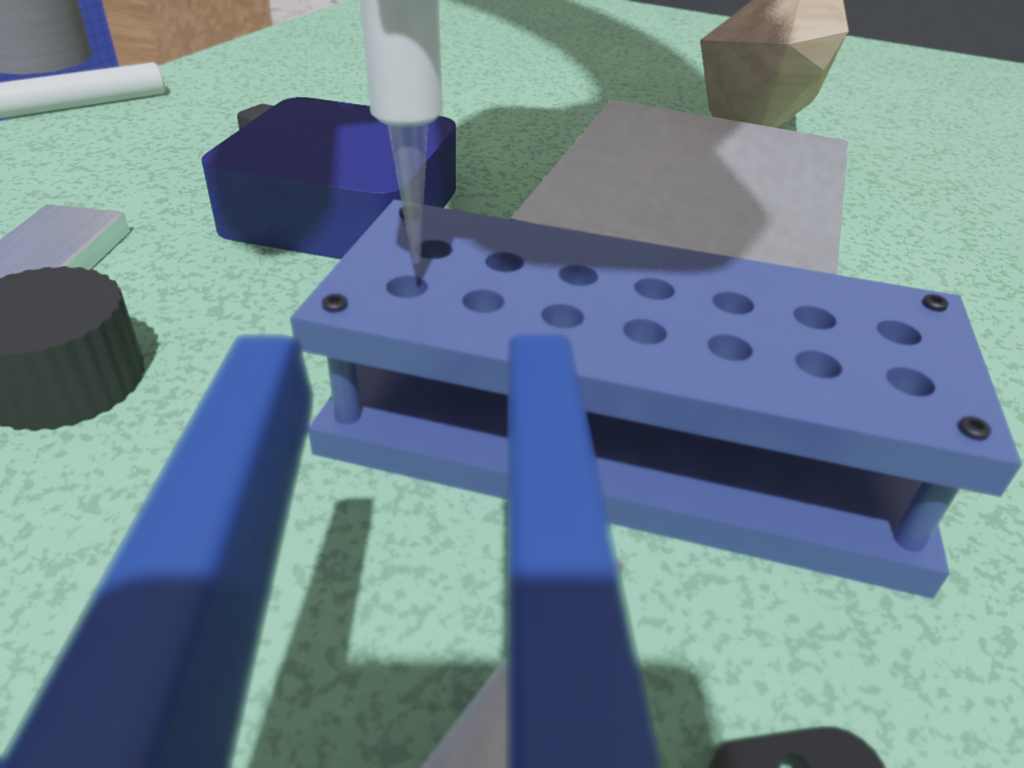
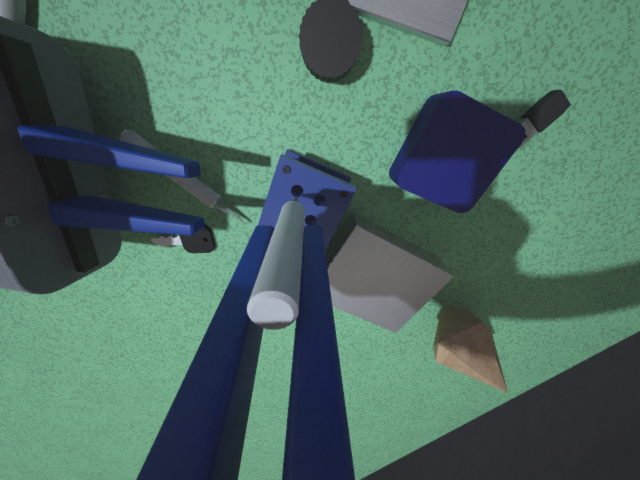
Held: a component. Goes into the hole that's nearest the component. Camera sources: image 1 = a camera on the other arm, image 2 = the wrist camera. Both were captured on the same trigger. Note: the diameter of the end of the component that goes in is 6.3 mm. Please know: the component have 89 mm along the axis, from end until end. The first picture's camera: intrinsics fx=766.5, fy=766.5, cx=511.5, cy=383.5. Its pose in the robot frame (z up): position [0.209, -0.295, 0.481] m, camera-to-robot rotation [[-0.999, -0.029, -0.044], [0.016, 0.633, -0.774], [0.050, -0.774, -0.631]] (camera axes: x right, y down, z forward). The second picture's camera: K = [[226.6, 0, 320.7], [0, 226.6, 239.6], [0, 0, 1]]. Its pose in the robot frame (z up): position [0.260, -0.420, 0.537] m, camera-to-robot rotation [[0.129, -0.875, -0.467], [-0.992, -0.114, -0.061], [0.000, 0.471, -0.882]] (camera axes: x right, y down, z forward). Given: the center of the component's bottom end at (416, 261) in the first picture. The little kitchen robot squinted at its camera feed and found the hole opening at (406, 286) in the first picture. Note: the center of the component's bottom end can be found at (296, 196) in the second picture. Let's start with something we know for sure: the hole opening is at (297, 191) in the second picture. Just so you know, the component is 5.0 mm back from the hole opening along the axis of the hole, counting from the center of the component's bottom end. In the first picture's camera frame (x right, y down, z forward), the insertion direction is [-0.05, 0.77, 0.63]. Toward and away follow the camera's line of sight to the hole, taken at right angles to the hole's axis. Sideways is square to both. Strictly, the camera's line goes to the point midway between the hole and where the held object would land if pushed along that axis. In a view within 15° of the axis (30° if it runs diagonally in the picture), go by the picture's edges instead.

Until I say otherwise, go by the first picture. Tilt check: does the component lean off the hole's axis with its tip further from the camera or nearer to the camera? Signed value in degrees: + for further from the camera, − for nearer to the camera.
-2

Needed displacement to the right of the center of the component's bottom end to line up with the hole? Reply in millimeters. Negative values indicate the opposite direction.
-1.8

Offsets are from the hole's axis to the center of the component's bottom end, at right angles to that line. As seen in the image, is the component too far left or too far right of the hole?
Too far right

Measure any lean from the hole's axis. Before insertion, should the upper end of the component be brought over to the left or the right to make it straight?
right
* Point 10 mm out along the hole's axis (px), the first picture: (404, 235)
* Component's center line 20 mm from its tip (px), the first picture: (409, 147)
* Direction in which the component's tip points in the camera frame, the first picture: [-0.02, 0.80, 0.60]
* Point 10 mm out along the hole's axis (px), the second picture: (295, 196)
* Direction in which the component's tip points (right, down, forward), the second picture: [-0.04, -0.45, 0.89]
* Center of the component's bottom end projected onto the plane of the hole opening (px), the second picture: (297, 194)
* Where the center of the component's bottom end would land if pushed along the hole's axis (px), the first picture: (417, 286)

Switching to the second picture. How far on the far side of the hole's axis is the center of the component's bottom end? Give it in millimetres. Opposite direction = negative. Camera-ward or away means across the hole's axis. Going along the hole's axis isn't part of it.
1.7

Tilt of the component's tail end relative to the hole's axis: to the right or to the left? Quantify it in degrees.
2° right

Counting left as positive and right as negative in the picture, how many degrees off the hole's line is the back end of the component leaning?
-2°
